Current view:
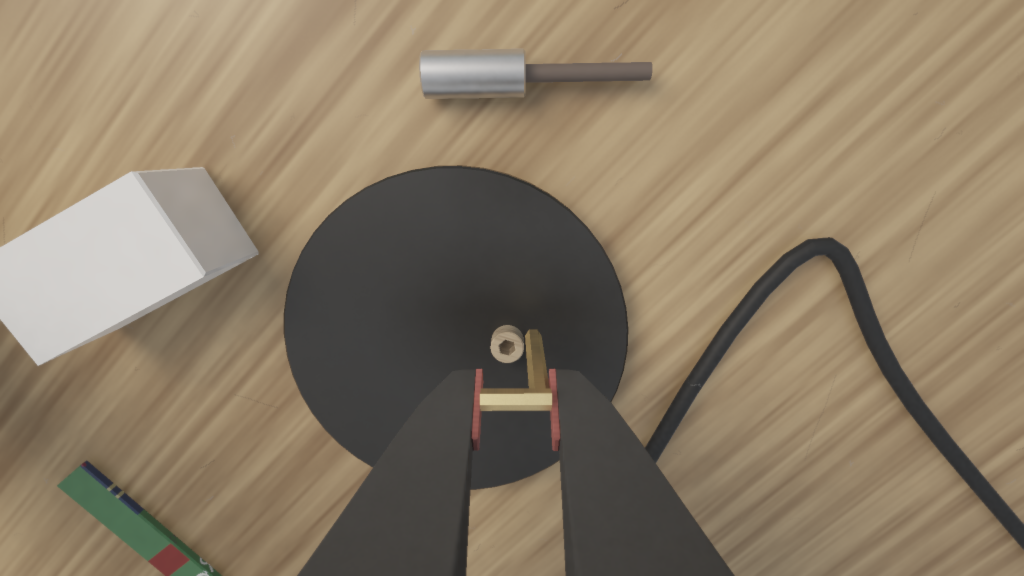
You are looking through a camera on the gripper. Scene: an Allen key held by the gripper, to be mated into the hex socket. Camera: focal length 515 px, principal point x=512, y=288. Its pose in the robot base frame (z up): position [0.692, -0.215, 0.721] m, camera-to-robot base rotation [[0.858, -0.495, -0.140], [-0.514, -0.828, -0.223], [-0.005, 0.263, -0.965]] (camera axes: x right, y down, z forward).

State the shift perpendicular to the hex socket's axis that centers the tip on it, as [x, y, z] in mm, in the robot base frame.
[-10.5, -1.4, 0.0]
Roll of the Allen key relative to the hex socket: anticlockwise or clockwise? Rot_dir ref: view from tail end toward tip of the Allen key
anticlockwise
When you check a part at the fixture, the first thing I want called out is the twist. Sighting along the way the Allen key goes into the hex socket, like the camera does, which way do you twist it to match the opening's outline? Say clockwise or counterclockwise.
clockwise
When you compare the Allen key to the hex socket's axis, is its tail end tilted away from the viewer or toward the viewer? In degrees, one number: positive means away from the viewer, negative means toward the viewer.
+1
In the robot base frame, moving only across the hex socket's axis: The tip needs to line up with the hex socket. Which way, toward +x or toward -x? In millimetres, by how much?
-x, 10 mm
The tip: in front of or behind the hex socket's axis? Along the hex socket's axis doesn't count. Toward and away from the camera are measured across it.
in front
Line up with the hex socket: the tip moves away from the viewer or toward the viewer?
away
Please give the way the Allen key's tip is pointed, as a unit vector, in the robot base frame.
[0.00, 0.02, -1.00]
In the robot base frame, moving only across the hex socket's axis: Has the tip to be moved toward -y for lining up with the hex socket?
yes
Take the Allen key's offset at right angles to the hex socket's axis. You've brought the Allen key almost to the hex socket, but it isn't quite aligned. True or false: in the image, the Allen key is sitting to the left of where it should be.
False
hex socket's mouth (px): x=507, y=348
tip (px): x=533, y=335
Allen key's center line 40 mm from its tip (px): x=540, y=397
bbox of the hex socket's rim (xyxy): [499, 340, 515, 355]
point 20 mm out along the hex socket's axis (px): x=506, y=373
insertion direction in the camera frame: [0.01, -0.26, 0.96]
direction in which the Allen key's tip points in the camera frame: [0.00, -0.28, 0.96]
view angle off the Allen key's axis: 22°
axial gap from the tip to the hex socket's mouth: 6 mm
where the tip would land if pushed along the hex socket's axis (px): x=532, y=329
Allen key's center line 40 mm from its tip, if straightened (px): x=539, y=394
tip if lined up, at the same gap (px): x=507, y=355
